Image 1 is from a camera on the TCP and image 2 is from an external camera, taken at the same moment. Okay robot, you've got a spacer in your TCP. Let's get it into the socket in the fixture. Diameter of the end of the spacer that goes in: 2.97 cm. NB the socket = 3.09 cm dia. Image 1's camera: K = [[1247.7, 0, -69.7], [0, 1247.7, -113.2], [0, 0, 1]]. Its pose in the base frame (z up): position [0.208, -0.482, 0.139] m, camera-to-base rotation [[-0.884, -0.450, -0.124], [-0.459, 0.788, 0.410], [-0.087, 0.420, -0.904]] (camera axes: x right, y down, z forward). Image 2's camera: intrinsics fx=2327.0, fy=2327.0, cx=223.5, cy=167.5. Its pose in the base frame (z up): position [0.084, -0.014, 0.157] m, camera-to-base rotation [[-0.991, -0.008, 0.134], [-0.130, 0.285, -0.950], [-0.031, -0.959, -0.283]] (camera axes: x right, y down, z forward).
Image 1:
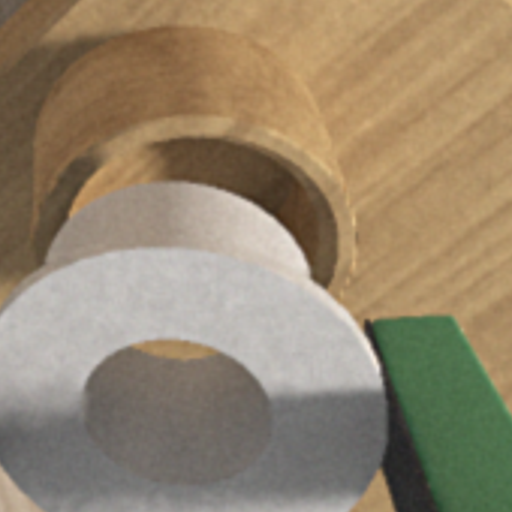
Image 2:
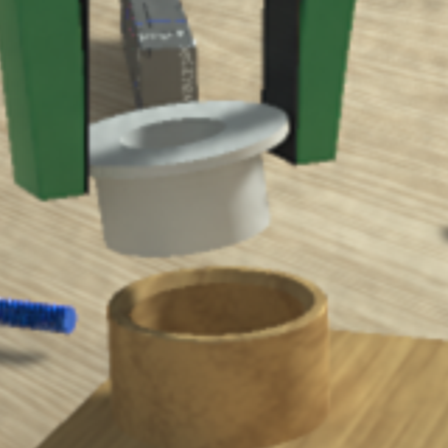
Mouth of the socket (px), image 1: (192, 250)
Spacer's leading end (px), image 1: (175, 293)
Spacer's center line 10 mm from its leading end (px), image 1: (175, 357)
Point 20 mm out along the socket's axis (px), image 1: (211, 377)
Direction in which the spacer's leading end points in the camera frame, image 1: [0.18, -0.37, 0.91]
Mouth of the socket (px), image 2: (217, 301)
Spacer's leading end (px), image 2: (187, 229)
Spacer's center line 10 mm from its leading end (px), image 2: (179, 175)
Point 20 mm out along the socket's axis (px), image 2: (213, 193)
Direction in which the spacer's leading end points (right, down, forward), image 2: [0.13, 0.95, 0.27]
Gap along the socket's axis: 13 mm
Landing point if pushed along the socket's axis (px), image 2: (189, 296)
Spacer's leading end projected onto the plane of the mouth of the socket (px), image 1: (166, 219)
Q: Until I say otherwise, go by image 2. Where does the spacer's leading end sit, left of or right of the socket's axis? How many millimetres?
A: 5 mm left
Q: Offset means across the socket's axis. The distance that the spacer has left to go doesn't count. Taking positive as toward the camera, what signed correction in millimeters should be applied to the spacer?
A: +3 mm
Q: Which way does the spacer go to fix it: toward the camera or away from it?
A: Toward the camera, 3 mm.
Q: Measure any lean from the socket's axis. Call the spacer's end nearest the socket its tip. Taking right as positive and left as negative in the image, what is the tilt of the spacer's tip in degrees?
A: 6°
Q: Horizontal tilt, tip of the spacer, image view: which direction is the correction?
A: Left
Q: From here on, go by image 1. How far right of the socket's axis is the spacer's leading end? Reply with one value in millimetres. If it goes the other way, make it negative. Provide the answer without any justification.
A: -3
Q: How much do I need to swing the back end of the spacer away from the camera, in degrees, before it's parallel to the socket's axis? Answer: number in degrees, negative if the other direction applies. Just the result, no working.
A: 4
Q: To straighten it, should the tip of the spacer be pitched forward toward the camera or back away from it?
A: The tip should be pitched forward toward the camera.
